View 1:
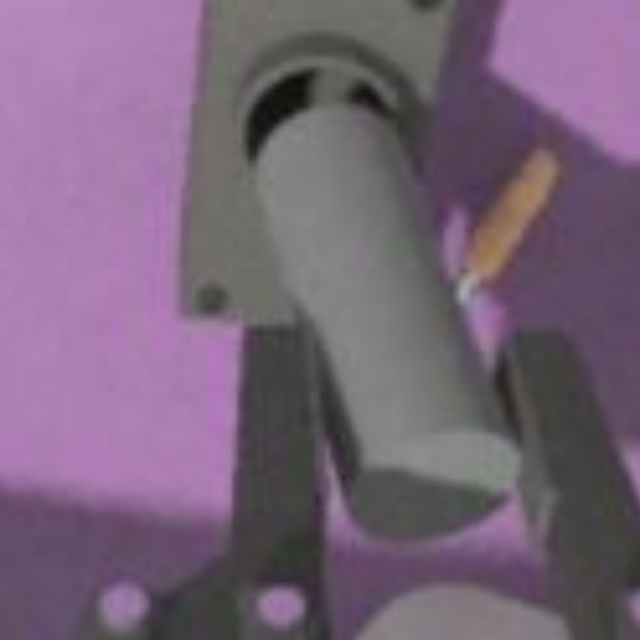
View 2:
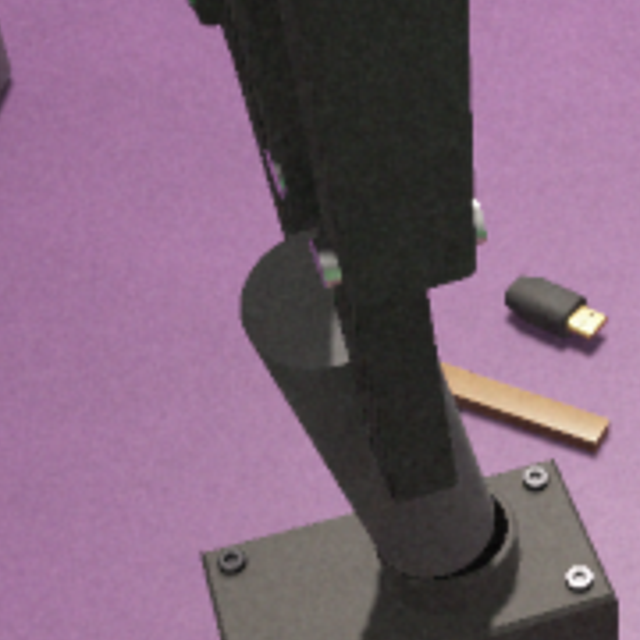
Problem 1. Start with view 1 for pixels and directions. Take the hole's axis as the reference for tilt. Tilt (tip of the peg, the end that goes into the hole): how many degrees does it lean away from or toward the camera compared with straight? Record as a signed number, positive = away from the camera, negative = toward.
-11°
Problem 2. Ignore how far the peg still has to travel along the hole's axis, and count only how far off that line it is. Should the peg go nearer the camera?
Yes
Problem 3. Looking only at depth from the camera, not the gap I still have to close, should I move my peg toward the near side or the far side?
Toward the near side.
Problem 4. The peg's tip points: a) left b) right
a
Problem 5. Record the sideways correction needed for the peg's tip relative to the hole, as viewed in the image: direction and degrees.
Right, 7°
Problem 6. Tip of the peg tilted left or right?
Left
